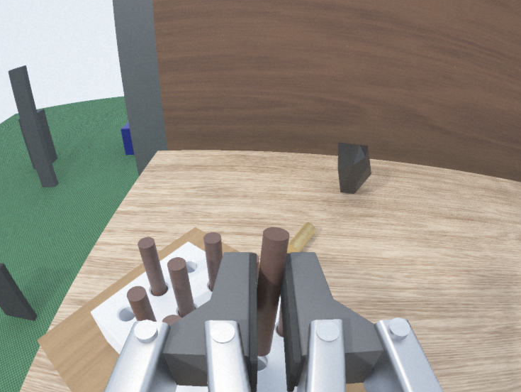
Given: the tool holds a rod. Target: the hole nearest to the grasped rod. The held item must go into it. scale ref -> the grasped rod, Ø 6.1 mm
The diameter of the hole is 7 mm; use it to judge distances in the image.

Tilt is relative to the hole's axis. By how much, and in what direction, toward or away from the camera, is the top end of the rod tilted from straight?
9° away from the camera
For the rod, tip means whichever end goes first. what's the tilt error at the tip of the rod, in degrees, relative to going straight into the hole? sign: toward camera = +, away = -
+9°
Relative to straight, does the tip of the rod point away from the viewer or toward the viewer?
toward
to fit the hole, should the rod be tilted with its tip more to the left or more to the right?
right
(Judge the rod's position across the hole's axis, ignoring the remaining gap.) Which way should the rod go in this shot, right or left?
It should go left.
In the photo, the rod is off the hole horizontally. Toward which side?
The right side
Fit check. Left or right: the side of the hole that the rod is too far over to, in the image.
Right
